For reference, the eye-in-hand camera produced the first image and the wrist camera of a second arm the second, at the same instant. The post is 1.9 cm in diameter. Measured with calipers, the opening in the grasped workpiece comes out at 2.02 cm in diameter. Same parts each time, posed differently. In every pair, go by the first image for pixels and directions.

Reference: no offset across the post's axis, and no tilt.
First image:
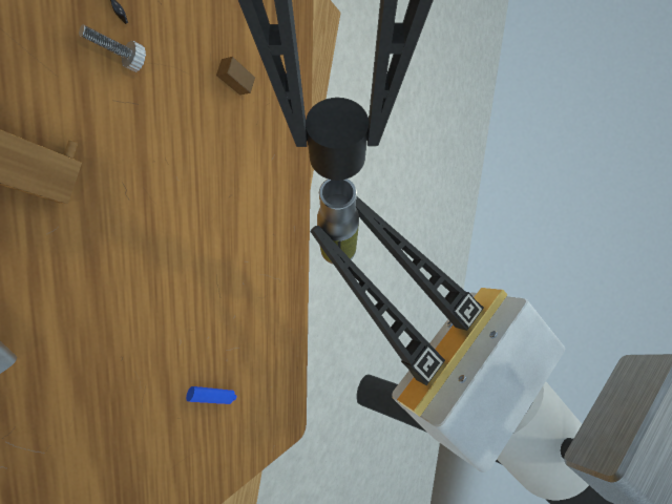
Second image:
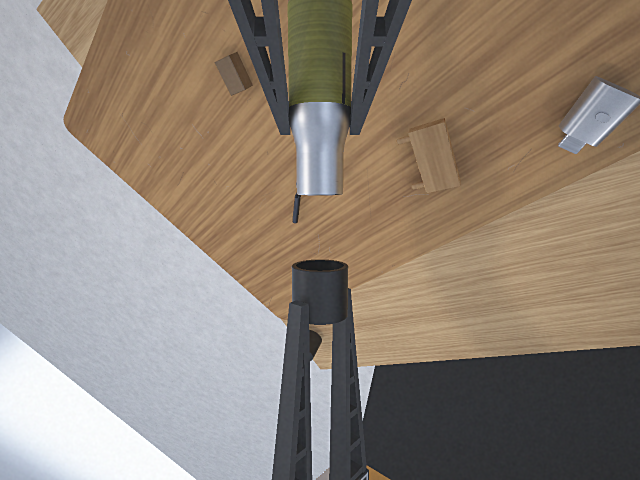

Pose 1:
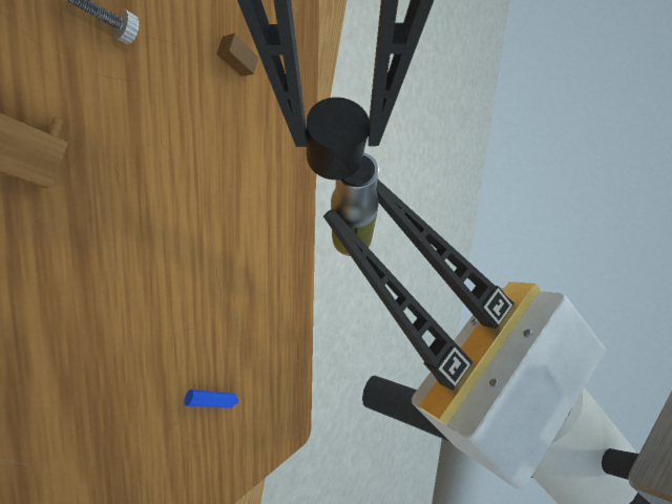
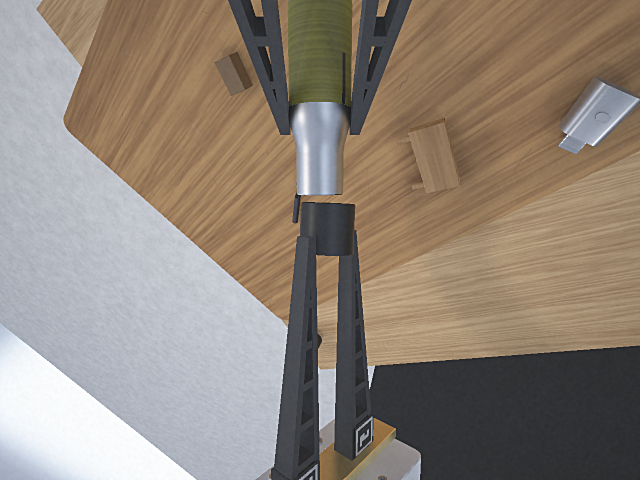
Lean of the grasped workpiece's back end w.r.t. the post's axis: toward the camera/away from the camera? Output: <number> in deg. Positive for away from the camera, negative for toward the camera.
-1
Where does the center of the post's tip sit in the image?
[357, 169]
